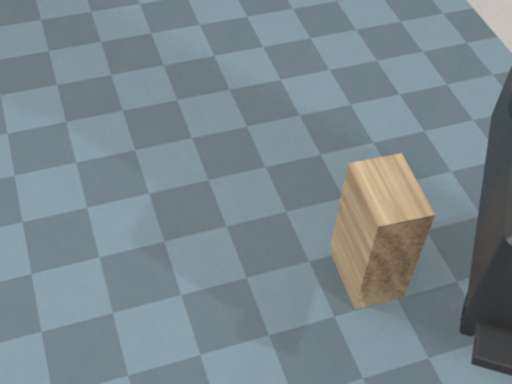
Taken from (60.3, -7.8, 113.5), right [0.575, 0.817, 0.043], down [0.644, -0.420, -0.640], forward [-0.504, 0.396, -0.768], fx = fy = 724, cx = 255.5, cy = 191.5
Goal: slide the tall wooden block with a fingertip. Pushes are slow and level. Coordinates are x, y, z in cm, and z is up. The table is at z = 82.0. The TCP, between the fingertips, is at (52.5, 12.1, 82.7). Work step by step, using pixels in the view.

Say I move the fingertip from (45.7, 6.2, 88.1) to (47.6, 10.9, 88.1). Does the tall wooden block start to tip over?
Center of mass: (377, 233)
Path: (297, 215) to (403, 197)
The push is 6.1 cm up, and the edge of the base is 1.3 cm past the center of mass.
Tipping takes table friction over about 0.2, and most tables have more.
Answer: Yes
